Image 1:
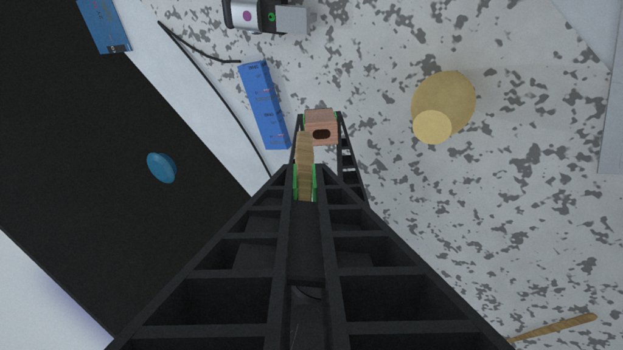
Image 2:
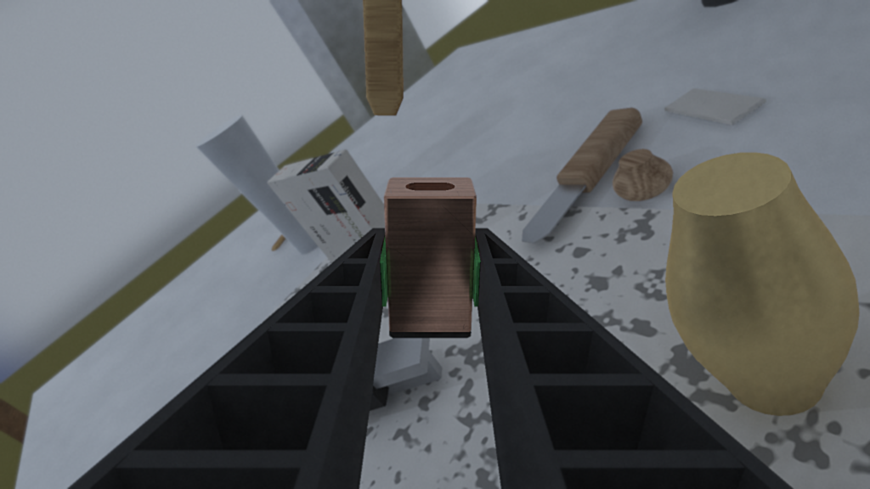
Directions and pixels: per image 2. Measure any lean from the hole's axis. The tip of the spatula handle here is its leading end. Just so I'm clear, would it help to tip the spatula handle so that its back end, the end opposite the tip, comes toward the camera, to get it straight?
Yes
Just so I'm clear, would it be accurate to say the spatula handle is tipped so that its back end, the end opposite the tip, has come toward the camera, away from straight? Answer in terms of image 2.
No
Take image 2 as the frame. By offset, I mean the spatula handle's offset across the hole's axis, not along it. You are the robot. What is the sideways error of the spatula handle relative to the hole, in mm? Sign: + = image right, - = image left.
-10 mm
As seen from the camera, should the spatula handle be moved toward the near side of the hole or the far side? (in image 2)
near
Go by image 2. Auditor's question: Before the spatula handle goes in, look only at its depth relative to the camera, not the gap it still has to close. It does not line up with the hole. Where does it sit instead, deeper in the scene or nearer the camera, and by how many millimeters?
Deeper in the scene, 7 mm
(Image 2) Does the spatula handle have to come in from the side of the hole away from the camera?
Yes
